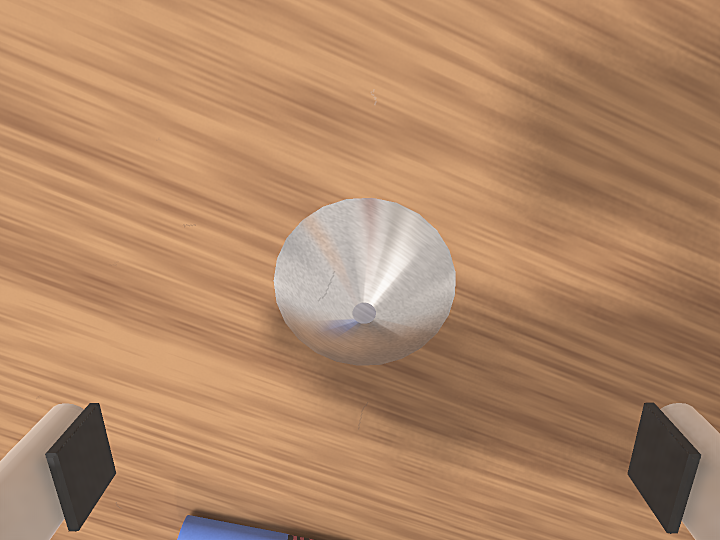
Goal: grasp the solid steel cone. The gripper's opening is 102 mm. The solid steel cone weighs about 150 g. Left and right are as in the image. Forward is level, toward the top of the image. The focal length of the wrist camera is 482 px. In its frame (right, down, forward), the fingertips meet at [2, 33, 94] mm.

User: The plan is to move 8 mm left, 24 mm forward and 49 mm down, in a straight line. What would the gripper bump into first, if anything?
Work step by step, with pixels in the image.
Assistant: Path of the gripper's tip: [369, 438] to [339, 243]
Height above the table: 67 mm to 18 mm
Nothing is in the way.
Answer: Nothing

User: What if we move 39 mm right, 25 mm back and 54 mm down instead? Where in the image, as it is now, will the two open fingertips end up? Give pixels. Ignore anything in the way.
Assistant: [330, 386] and [653, 386]

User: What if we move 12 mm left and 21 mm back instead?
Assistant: [71, 516] and [556, 518]
